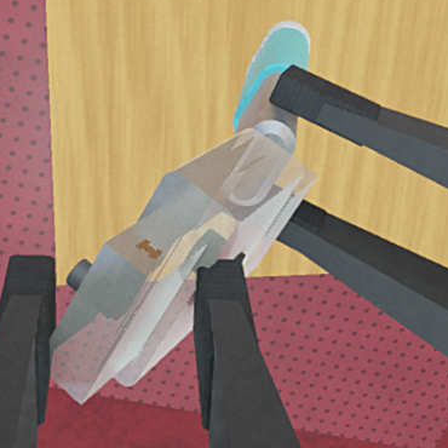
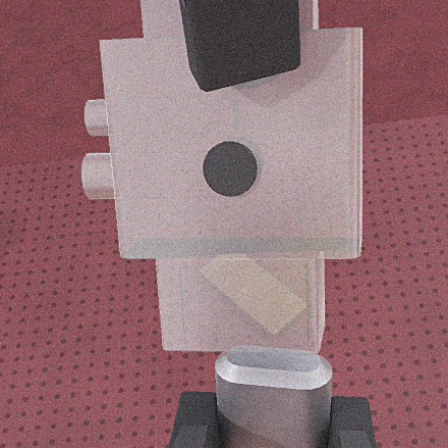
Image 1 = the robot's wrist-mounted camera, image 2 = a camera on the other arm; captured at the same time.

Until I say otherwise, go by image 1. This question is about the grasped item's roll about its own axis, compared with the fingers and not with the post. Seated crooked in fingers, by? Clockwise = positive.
+29°

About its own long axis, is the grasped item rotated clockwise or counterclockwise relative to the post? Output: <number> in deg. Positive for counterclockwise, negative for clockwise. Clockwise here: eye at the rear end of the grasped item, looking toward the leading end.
0

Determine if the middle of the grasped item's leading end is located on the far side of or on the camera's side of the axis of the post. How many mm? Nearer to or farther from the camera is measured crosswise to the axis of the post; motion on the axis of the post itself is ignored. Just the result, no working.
far side, 4.7 mm

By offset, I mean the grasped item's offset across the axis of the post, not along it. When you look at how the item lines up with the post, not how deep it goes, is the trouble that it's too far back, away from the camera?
Yes

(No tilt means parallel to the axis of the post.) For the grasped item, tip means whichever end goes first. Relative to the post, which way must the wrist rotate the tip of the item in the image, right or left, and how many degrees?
Left, 17 degrees

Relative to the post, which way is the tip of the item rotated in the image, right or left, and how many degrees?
Right, 17 degrees

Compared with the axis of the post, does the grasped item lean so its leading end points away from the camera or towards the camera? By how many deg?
away, 2 degrees

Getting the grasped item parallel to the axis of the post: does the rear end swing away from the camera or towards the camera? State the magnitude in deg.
away, 2 degrees
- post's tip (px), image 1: [257, 167]
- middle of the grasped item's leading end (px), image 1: [256, 201]
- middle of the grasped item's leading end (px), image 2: [246, 336]
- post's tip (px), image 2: [273, 358]
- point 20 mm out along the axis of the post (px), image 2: [273, 257]
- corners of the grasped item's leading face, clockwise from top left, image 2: [183, 320], [325, 323], [319, 355], [161, 351]
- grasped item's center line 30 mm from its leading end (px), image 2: [237, 147]
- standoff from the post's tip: 6.2 mm
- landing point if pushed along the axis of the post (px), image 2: [247, 366]
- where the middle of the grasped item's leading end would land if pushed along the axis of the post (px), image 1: [258, 189]
